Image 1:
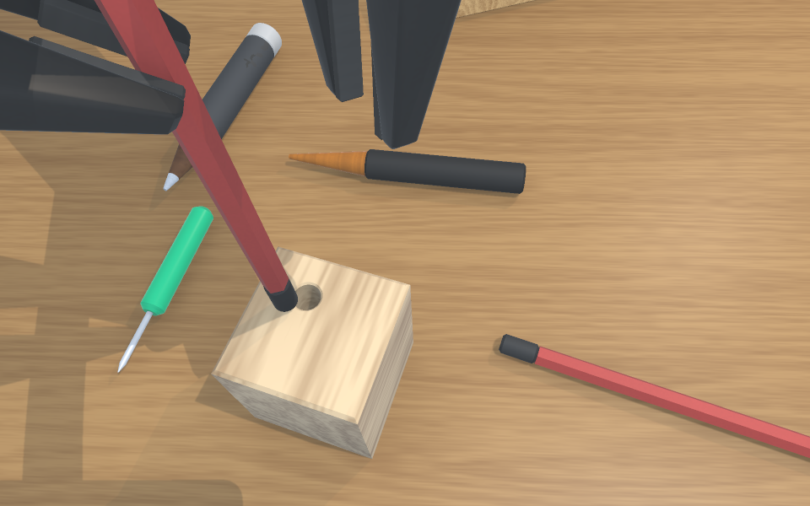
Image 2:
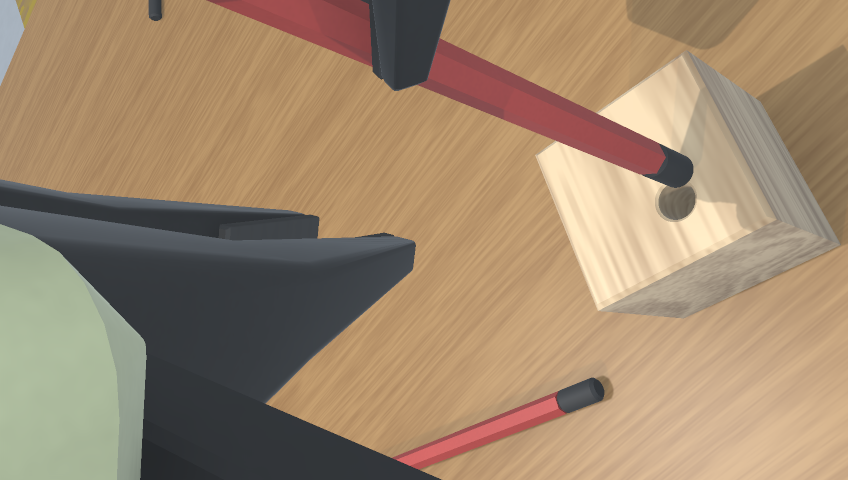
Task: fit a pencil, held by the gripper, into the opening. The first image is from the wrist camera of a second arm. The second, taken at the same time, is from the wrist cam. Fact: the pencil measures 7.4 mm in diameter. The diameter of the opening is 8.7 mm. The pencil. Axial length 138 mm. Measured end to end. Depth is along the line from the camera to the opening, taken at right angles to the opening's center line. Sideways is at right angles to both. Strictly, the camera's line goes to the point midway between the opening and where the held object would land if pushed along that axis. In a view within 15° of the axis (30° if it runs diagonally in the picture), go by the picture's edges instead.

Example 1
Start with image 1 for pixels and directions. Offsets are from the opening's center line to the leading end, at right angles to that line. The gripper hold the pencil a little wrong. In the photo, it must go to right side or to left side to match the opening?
Right side

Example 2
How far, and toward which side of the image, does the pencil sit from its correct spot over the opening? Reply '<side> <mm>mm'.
left 6.1mm

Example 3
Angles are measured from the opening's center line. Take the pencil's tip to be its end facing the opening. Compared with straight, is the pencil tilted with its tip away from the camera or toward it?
It's tilted with its tip away from the camera.

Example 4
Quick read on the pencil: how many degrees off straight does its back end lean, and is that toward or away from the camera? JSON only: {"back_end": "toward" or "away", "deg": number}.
{"back_end": "toward", "deg": 2}
